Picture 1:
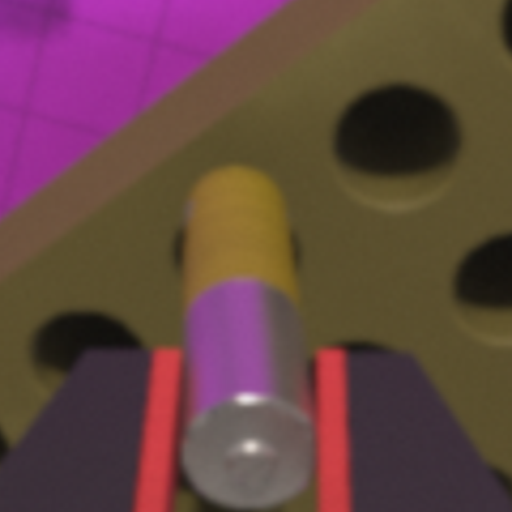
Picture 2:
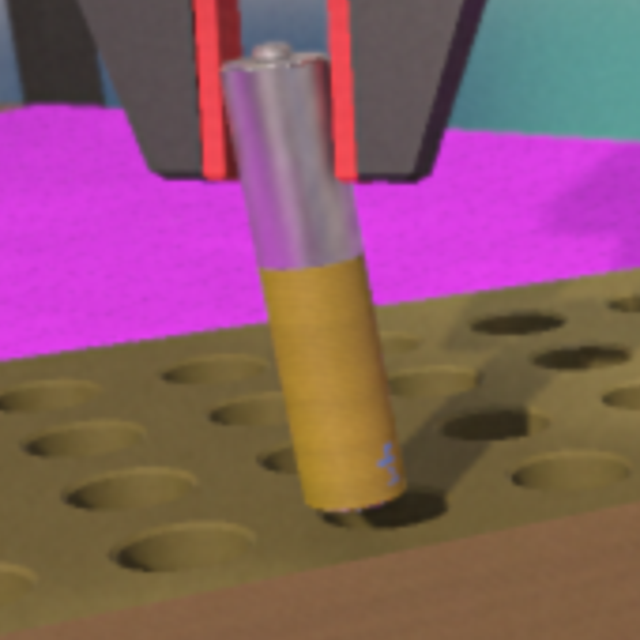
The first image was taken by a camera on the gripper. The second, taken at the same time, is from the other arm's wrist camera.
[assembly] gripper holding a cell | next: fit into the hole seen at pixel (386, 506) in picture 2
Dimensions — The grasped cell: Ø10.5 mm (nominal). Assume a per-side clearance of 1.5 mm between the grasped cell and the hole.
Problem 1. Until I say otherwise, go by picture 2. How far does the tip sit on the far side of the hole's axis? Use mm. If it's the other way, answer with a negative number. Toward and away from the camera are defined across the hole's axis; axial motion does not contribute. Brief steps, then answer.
Picture 2: tip at [356, 496], hole at [386, 506]
Picture 1: tip at [235, 211], hole at [236, 261]
Let g be the gap along the axis, d the offset away from picture 2's camera, and s the offset to the right in picture 2
s ≈ -3.0 mm
In picture 2 it looks 1.3 mm out along the axis: 0.95 g + 0.32 d = 1.3
In picture 1 it looks -5.2 mm out along the axis: 0.45 g + 0.8 d + 0.39 s = -5.2
Solving: g = 3.8 mm, d = -7.2 mm
Final answer: -7.2

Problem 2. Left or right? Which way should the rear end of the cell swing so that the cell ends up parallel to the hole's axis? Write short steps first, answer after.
Tip at [356, 496]
30 mm back along its center line: [301, 206]
If it were straight, that would be at [321, 206]
The difference has a component of 20.1 px left
At about 10.51 px/mm, that's 20.1 / 10.51 = 1.9 mm
Its rear end leans asin(1.9 / 30) = 4° that way, so its tip points right
Final answer: Right

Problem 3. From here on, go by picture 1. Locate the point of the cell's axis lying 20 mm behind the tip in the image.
[241, 304]

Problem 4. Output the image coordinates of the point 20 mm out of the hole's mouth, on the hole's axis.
[227, 355]

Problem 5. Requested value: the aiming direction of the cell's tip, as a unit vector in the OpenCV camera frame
[-0.07, -0.28, 0.96]

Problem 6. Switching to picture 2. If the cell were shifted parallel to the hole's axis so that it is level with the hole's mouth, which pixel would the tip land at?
[360, 531]

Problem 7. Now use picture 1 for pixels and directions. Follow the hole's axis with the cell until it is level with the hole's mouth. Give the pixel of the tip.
[237, 196]
